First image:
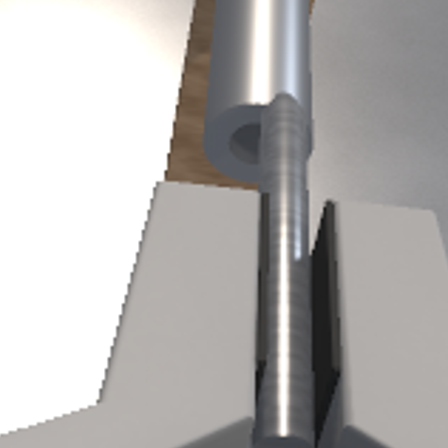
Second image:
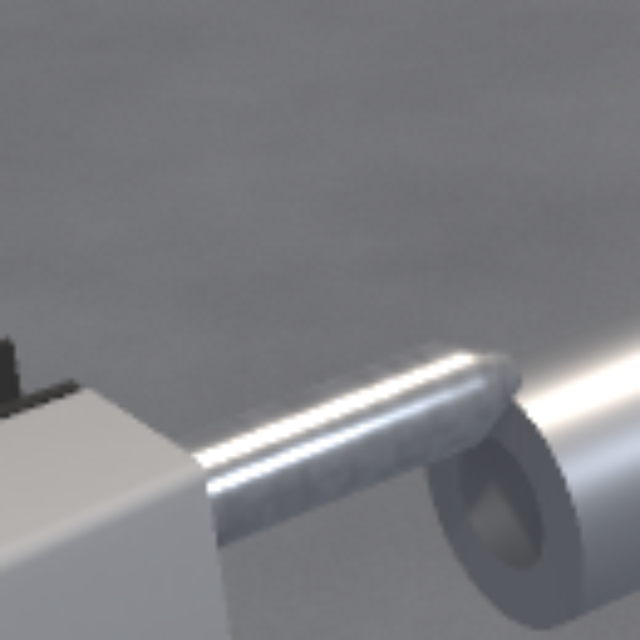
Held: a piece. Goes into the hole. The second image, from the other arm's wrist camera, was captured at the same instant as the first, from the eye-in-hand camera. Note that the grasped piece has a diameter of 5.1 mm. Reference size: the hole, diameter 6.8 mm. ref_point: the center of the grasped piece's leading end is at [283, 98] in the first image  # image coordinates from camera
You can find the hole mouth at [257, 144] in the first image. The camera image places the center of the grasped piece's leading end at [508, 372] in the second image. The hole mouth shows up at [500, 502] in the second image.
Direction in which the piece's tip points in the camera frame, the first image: [0.00, -0.58, 0.81]
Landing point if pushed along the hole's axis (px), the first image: [283, 97]
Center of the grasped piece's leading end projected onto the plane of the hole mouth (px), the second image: [510, 371]

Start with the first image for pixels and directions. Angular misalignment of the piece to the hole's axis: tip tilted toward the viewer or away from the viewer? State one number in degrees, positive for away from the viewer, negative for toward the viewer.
0
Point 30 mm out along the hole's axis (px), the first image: [250, 369]
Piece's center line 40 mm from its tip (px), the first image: [282, 426]

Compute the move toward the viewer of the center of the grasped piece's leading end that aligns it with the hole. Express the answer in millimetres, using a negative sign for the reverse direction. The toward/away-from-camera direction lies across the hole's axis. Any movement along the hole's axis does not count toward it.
-7.3

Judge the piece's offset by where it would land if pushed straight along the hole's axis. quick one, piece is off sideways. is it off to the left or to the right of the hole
to the right

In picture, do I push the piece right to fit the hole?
No
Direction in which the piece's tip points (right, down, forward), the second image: [0.79, -0.33, 0.52]
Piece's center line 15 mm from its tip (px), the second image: [229, 481]

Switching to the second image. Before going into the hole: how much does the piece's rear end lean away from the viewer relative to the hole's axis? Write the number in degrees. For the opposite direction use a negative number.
0

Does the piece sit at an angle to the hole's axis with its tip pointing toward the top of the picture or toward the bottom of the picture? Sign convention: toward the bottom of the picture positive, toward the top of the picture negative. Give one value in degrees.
0
